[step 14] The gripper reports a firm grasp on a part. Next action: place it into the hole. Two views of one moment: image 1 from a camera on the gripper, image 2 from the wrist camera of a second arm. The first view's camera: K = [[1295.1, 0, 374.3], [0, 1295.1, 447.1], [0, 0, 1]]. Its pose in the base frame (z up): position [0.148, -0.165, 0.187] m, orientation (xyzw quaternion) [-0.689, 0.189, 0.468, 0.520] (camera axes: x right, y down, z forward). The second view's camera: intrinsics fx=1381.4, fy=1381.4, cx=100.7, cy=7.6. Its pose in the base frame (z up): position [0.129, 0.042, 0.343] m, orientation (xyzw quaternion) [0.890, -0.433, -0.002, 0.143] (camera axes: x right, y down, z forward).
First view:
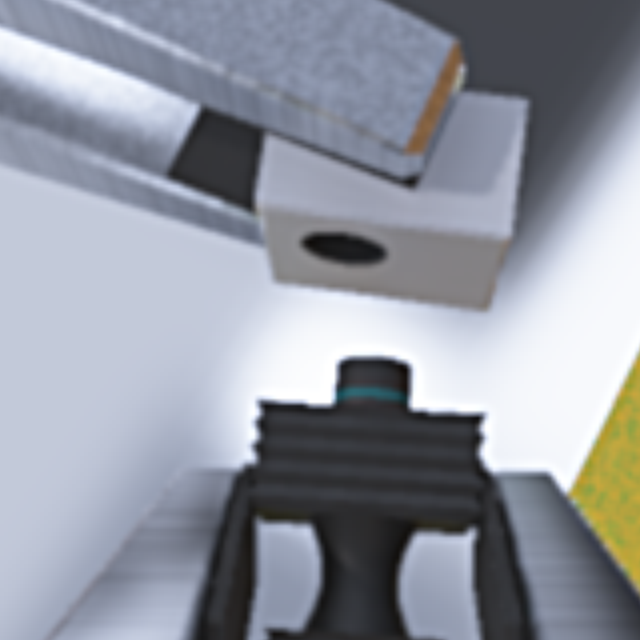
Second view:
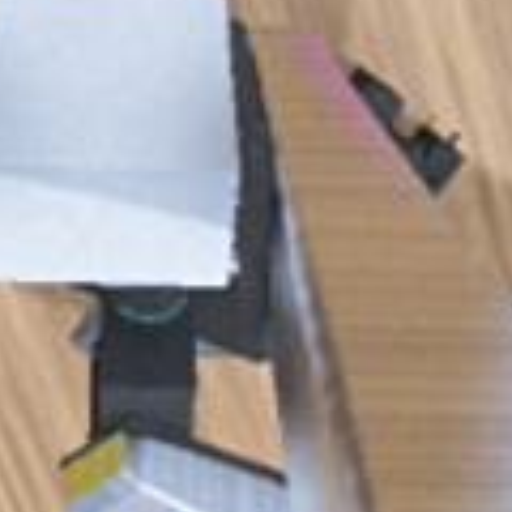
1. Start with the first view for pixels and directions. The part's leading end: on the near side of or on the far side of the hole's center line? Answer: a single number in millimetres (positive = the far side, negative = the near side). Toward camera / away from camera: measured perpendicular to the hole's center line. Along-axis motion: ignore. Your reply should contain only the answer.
-3
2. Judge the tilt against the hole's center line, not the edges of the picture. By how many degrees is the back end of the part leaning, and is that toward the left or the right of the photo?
4°, toward the right.
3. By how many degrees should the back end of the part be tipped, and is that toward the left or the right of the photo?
4°, toward the left.
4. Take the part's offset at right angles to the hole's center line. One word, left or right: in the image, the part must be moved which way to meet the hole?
left
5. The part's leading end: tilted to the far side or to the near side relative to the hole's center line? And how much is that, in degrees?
0°
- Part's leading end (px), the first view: [374, 364]
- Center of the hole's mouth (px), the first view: [344, 249]
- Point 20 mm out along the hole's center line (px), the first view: [320, 405]
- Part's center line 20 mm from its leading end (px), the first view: [363, 531]
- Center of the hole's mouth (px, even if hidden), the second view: [132, 214]
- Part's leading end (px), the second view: [150, 263]
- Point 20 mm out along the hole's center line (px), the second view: [127, 327]
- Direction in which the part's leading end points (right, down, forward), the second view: [0.02, -0.73, -0.68]
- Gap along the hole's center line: 15 mm
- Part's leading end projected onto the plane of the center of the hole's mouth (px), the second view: [155, 178]
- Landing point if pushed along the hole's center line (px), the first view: [391, 247]
